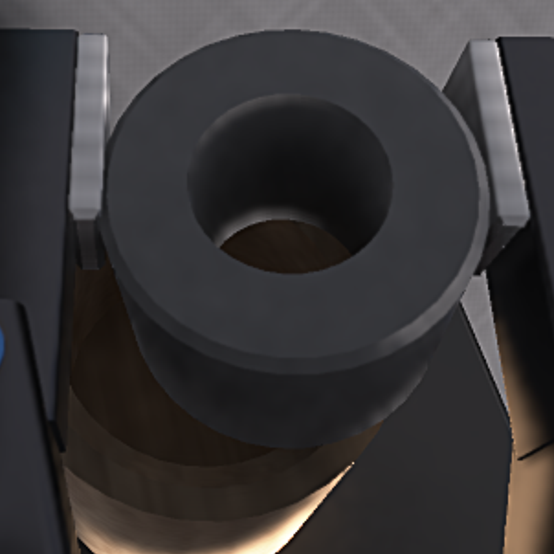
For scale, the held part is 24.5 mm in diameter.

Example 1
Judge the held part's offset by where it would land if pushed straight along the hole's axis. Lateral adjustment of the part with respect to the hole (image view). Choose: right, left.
Left

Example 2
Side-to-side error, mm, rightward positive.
6 mm

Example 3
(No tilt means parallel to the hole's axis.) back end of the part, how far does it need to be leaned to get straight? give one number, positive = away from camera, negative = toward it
+2°

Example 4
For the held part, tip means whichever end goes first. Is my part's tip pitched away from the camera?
Yes.

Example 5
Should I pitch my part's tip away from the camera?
No.

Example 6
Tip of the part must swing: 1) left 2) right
1

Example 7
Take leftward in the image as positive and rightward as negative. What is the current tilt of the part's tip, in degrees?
-6°

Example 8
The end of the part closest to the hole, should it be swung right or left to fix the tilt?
It should be swung left.
